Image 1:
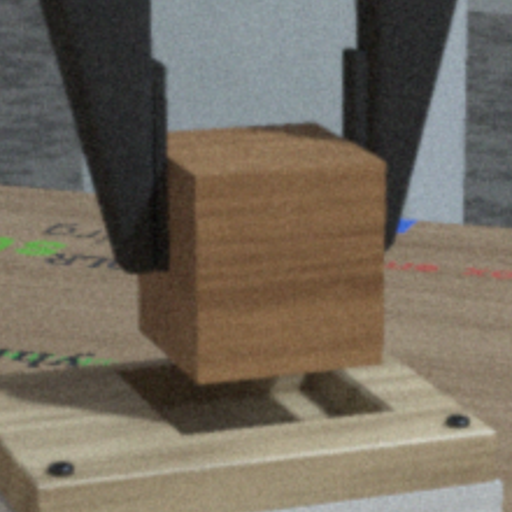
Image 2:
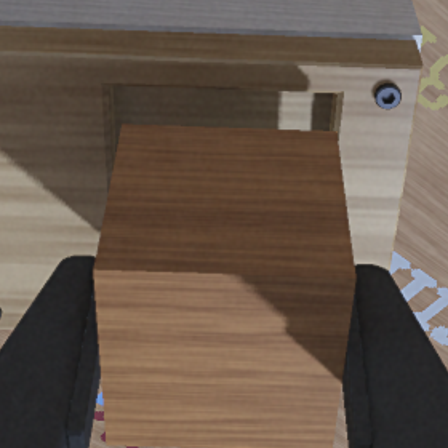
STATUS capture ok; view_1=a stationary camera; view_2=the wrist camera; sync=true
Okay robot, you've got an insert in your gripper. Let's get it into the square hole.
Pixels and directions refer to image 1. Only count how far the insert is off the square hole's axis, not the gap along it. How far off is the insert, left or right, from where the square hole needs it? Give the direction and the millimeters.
1 mm right
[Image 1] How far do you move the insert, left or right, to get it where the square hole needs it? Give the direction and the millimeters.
1 mm left
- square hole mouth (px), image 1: (252, 390)
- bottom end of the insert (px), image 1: (259, 347)
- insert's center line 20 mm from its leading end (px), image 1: (258, 245)
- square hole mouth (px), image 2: (220, 187)
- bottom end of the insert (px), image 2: (226, 214)
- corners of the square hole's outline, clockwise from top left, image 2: (107, 88), (338, 96), (318, 274), (116, 267)
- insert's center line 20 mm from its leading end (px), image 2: (224, 286)
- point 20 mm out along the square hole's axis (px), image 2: (217, 254)
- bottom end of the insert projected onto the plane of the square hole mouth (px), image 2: (227, 187)
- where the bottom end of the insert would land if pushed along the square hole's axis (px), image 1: (259, 389)
